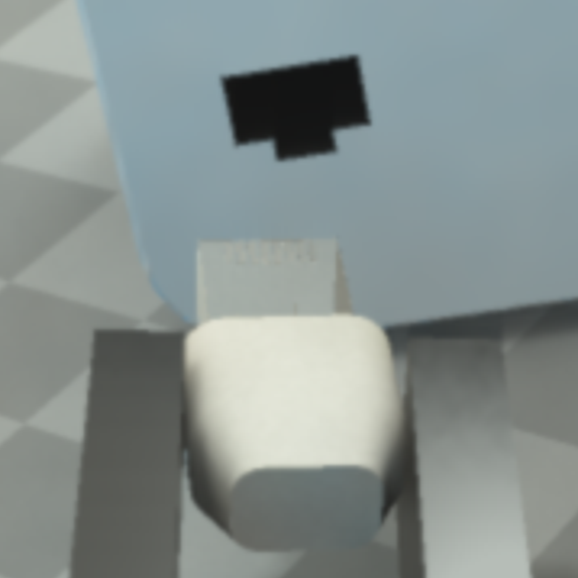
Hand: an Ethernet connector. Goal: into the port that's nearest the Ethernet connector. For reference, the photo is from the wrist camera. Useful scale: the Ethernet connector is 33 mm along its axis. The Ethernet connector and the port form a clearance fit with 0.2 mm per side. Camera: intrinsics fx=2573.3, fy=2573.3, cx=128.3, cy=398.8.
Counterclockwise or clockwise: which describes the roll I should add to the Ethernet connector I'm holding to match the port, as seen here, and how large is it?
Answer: Counterclockwise, 12°.
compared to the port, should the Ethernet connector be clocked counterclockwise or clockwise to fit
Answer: counterclockwise
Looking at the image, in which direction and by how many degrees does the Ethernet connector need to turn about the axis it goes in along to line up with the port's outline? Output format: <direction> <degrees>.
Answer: counterclockwise 12
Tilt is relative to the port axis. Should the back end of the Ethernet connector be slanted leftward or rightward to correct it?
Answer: It should be slanted leftward.
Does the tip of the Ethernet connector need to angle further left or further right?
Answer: Further right
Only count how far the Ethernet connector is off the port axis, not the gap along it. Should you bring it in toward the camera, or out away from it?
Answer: In toward the camera
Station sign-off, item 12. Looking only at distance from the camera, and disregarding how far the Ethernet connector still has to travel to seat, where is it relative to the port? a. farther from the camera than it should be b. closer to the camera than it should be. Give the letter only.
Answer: a
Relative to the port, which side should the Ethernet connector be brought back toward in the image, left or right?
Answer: Right
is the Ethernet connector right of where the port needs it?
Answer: no
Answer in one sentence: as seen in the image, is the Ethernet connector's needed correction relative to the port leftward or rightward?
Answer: Its needed correction is rightward.
